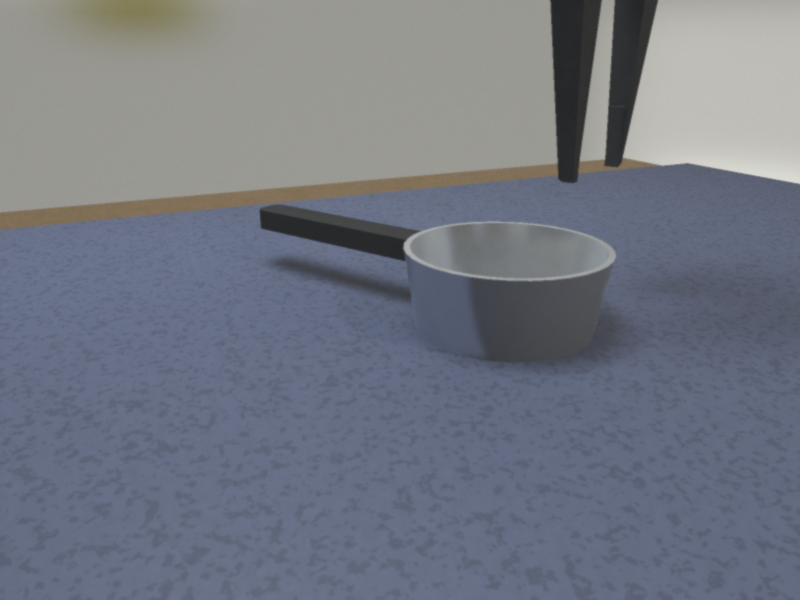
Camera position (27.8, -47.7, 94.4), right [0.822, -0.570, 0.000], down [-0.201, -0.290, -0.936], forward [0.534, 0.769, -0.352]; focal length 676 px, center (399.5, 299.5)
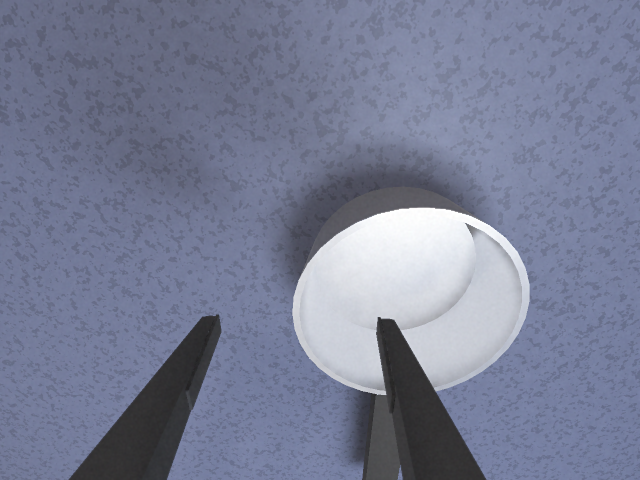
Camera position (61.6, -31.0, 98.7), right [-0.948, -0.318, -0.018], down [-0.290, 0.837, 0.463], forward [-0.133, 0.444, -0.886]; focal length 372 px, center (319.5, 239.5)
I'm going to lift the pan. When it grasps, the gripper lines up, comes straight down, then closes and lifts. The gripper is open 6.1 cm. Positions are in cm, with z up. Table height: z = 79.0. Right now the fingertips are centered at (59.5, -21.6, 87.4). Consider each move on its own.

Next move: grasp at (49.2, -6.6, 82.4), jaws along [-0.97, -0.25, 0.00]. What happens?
It swings in the fingers, since they grip too far from its center of mass.

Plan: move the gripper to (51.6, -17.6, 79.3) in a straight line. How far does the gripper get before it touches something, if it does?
About 5.5 cm

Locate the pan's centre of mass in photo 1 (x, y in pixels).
(485, 290)
